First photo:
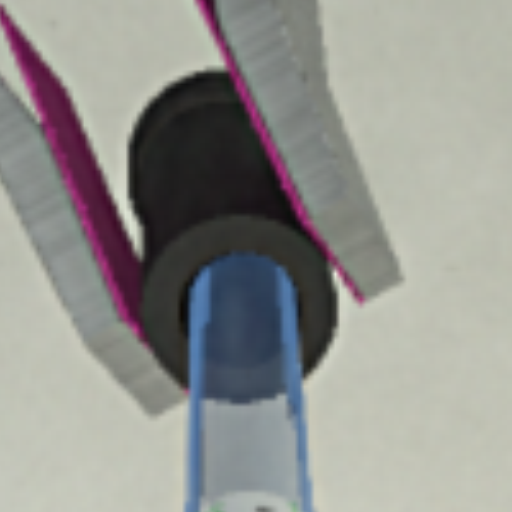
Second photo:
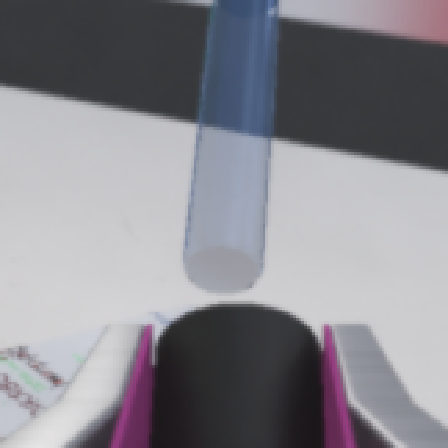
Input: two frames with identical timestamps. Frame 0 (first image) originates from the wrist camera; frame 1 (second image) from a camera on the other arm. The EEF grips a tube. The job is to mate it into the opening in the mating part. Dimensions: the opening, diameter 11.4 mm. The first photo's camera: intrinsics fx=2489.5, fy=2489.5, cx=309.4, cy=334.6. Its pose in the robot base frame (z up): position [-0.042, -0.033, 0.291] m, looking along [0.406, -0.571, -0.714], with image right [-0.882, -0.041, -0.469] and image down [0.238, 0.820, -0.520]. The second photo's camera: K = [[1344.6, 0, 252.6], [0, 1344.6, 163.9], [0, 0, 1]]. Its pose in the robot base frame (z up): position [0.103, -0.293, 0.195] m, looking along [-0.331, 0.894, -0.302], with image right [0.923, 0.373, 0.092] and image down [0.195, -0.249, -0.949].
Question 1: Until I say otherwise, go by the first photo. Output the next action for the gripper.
Tilt the tube's rear end 2° to the right and 3° toward the viewer, pivoting on its leading end. Shift the tube 3.9 mm away from the viewer. Then push it straight in.
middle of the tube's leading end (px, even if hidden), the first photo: (243, 298)
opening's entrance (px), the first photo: (240, 310)
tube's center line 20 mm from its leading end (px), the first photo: (245, 383)
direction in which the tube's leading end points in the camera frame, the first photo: [-0.04, -0.36, 0.93]
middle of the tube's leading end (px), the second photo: (222, 271)
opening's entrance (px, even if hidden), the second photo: (238, 353)
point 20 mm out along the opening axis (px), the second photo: (239, 215)
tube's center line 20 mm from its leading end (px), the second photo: (233, 147)
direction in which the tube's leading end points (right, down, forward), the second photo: [-0.05, 0.71, -0.71]
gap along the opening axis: 8.7 mm
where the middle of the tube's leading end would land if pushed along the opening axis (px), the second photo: (220, 334)
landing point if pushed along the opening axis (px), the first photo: (239, 270)
